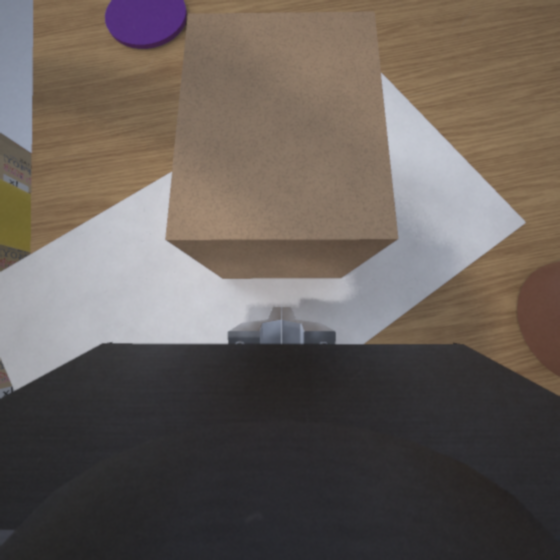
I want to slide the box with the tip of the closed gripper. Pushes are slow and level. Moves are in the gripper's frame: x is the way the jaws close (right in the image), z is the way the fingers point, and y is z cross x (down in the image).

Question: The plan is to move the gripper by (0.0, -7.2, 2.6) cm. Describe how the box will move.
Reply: It slides along with almost no turn.

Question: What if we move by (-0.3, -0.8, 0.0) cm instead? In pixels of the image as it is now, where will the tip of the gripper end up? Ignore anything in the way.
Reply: (276, 313)
